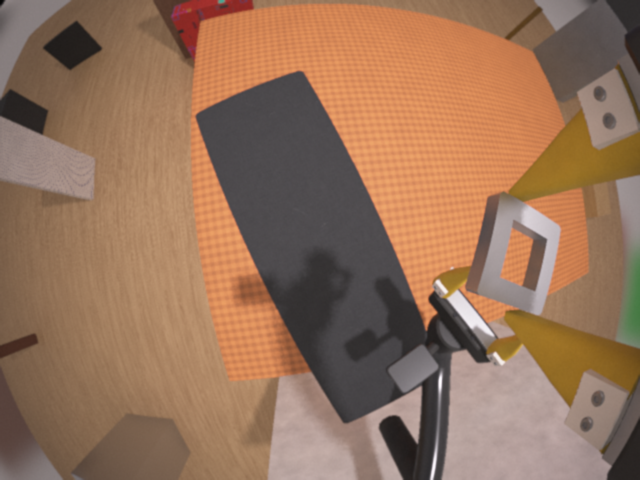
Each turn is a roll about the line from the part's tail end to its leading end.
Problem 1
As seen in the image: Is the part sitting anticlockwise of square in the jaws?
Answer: no
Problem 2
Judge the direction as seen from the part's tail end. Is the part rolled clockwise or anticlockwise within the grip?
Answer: clockwise
